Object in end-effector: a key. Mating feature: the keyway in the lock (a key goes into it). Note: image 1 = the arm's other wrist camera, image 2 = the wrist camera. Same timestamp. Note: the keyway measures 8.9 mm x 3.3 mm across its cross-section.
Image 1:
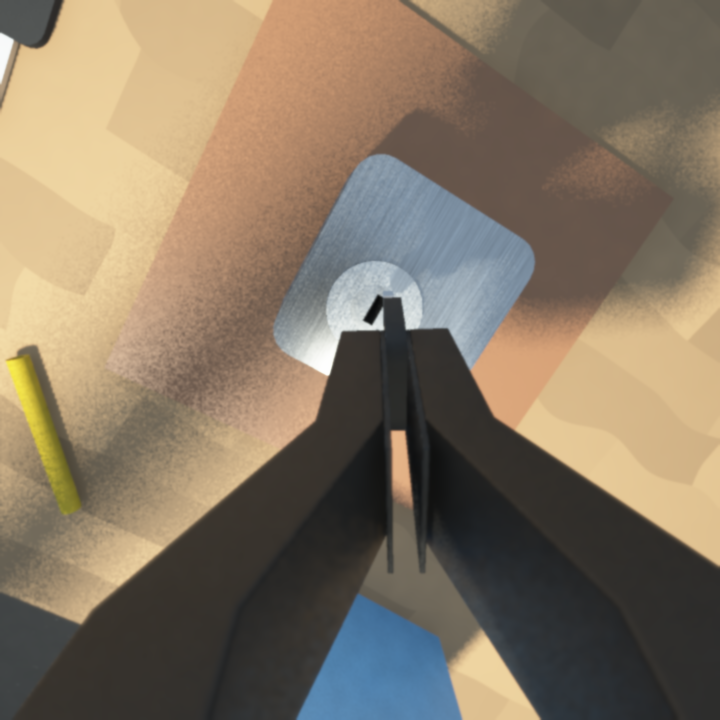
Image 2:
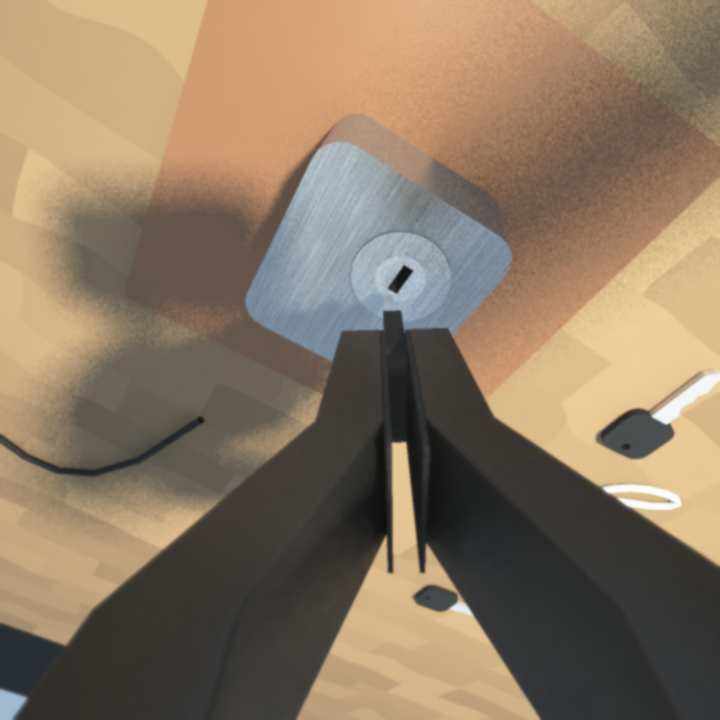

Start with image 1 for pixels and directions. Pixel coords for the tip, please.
(387, 295)
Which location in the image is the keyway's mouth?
(374, 310)
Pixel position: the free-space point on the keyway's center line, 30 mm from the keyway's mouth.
(389, 334)
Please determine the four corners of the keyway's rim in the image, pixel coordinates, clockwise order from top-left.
(377, 293), (387, 299), (372, 326), (362, 320)
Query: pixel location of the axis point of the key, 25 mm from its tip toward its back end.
(391, 332)
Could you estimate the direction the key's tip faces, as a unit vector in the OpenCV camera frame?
[0.02, -0.46, 0.89]
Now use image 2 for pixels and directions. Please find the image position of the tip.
(387, 305)
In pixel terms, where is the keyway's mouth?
(400, 279)
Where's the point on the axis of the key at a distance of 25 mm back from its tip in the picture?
(391, 343)
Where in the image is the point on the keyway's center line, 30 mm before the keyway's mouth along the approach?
(392, 342)
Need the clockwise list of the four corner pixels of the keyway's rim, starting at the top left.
(403, 264), (414, 270), (396, 294), (386, 288)
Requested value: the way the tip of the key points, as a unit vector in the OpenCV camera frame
[0.02, -0.46, 0.89]
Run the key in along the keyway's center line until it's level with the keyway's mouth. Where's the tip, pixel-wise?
(389, 295)
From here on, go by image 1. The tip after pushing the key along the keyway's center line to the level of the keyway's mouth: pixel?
(385, 292)
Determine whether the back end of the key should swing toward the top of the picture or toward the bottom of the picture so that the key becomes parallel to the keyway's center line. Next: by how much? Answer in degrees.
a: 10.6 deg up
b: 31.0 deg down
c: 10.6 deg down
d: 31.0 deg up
a
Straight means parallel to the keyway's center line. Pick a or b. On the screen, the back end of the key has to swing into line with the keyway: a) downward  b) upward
b
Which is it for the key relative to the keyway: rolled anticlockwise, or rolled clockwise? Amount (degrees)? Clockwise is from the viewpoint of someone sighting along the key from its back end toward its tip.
32.2 deg anticlockwise
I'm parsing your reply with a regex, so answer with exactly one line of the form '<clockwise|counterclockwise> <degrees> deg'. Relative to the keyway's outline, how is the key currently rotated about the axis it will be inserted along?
counterclockwise 32.2 deg
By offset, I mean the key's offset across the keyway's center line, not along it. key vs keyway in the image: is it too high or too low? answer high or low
high
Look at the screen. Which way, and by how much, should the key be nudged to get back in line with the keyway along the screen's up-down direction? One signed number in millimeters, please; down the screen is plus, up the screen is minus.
+5.1 mm
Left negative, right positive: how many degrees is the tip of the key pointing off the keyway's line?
5.9°
